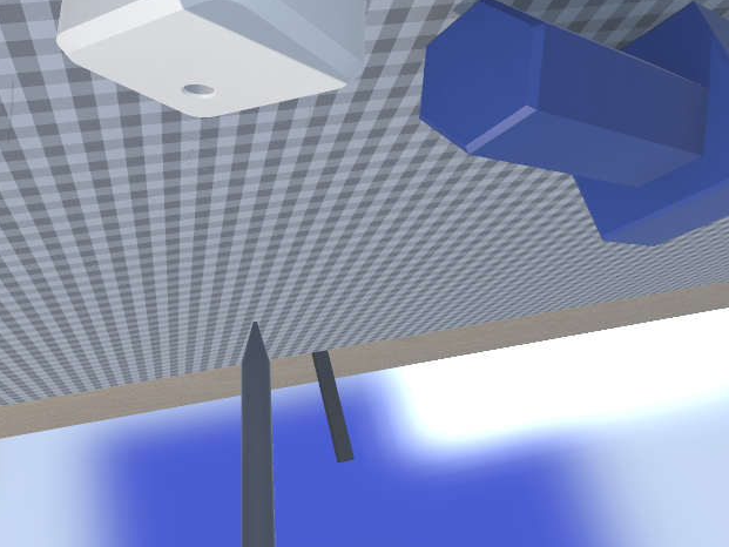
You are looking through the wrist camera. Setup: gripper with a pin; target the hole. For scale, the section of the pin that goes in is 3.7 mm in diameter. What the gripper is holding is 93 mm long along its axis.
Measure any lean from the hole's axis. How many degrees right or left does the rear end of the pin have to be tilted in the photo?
3° left.
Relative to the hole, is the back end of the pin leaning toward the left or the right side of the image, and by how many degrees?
Toward the right side, 3 degrees
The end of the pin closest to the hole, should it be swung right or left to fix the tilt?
It should be swung right.
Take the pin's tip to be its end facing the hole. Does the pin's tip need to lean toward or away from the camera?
It needs to lean toward the camera.
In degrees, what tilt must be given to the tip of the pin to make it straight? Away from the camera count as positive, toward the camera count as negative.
-21°
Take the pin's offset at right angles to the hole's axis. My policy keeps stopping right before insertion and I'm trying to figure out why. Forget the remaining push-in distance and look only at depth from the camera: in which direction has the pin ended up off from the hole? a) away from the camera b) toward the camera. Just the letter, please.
a
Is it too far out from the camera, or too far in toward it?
Too far out from the camera, 3.8 mm.
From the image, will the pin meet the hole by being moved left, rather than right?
Yes
